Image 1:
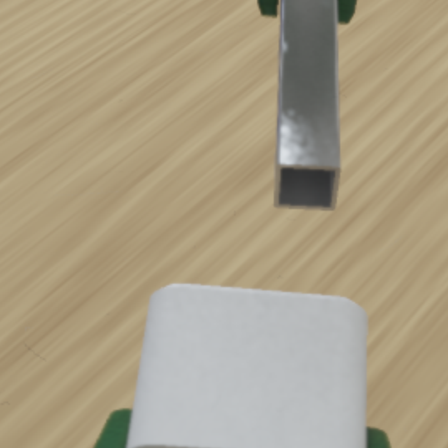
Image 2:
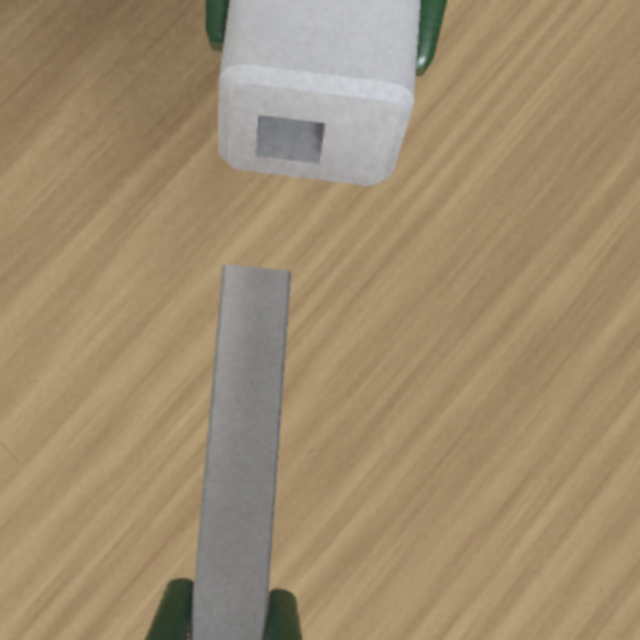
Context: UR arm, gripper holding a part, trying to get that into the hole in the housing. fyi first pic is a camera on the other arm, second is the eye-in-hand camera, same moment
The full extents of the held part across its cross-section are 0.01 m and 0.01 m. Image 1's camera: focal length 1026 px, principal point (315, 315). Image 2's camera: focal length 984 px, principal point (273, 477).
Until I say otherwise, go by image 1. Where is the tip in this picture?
(306, 187)
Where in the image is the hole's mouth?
(278, 339)
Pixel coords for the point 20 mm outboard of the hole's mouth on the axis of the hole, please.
(285, 229)
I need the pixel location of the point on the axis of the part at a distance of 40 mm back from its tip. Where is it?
(307, 25)
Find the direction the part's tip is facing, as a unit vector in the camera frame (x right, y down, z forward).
[0.00, 0.80, -0.60]
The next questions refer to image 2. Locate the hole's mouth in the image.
(289, 140)
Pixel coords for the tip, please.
(255, 282)
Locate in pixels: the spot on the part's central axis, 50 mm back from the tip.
(228, 620)
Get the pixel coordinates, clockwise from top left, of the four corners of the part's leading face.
(222, 263), (292, 270), (286, 299), (221, 293)
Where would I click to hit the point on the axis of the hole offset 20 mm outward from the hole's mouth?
(277, 251)
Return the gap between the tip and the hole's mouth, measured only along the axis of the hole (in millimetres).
27 mm
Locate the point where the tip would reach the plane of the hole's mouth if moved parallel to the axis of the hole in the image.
(273, 129)
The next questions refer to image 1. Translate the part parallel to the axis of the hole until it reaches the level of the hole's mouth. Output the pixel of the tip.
(298, 332)
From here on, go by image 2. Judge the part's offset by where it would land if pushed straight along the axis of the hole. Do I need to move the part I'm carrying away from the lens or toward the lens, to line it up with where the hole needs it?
I need to move it away from the lens.
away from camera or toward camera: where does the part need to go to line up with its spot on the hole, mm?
away from camera, 2 mm
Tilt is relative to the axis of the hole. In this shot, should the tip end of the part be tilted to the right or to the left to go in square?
It should be tilted to the right.
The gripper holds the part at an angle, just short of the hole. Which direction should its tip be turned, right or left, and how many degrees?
Right, 2 degrees
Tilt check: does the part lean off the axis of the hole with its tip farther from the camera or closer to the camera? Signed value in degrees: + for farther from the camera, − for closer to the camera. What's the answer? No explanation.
-3
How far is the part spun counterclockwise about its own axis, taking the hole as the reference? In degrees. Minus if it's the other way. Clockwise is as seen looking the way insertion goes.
-1
